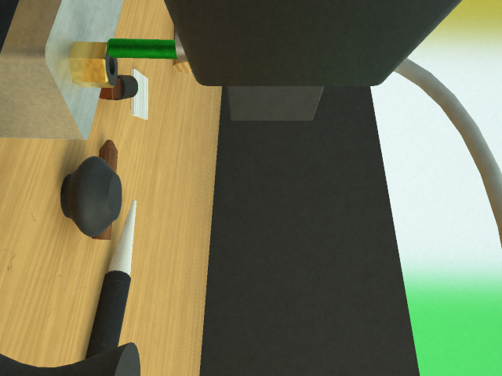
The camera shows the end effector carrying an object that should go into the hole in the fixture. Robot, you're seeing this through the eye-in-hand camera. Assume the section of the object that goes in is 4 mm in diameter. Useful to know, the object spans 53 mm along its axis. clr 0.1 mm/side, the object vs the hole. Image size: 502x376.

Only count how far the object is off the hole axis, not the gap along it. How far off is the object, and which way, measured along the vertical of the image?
4 mm toward the top
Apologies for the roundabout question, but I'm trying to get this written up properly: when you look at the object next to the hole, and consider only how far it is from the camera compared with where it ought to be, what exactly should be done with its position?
Move it farther from the camera
